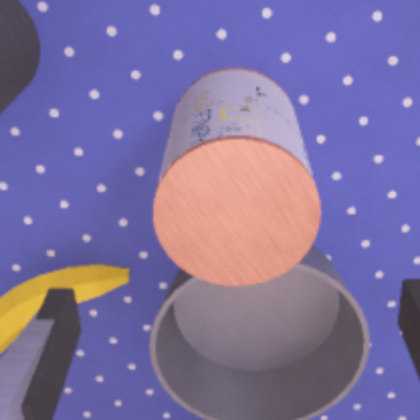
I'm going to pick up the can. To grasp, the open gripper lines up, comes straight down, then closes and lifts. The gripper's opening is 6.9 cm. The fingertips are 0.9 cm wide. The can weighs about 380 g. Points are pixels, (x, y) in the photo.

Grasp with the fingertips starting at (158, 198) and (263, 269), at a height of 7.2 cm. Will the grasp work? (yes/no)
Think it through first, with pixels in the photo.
Way in: a finger hits the can at (155, 228).
Answer: no
